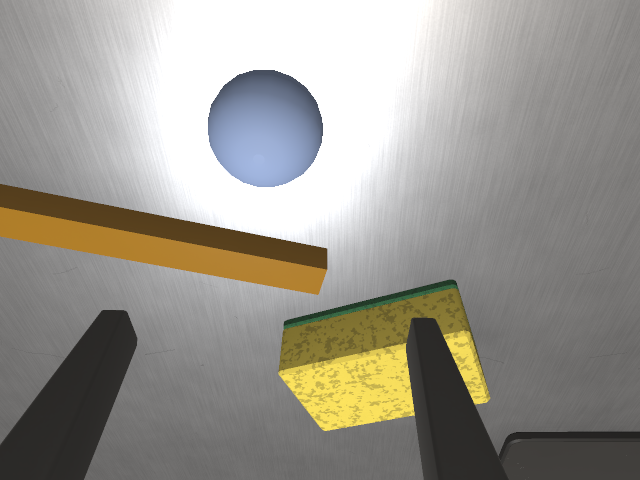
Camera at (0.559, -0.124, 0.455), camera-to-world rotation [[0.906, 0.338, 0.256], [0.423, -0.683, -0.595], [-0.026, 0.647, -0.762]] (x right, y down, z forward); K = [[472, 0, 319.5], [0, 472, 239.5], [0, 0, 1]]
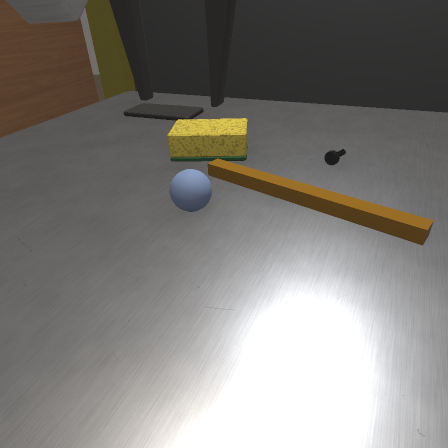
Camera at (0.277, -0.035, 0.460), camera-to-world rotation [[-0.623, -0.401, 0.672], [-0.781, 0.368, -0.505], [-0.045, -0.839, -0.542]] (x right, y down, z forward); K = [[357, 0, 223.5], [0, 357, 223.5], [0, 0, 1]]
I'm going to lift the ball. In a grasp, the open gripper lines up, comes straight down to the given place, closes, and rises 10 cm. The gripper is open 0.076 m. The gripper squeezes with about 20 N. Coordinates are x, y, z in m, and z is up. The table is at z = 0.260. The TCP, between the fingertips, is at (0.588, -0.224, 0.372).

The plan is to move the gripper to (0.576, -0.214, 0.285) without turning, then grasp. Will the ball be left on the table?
No.

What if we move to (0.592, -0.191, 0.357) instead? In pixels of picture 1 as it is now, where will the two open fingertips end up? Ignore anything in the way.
(188, 211) and (481, 217)

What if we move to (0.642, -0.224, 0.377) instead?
(307, 391) and (565, 398)

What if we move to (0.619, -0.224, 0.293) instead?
(266, 198) and (448, 202)

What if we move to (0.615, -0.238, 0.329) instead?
(232, 279) and (434, 284)

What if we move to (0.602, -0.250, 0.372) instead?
(159, 386) and (399, 393)

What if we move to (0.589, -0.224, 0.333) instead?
(171, 236) and (396, 241)
